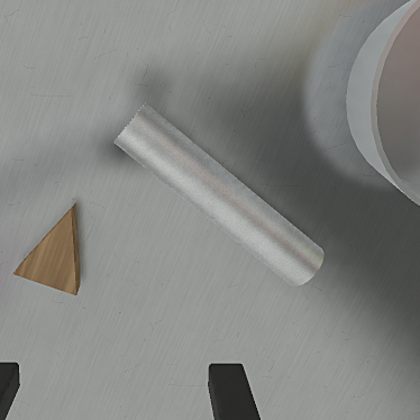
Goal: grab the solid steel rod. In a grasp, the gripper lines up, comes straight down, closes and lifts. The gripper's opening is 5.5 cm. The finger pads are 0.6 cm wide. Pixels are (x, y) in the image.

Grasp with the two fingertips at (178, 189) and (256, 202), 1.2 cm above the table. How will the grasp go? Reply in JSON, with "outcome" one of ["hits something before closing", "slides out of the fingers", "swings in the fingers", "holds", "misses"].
{"outcome": "hits something before closing"}
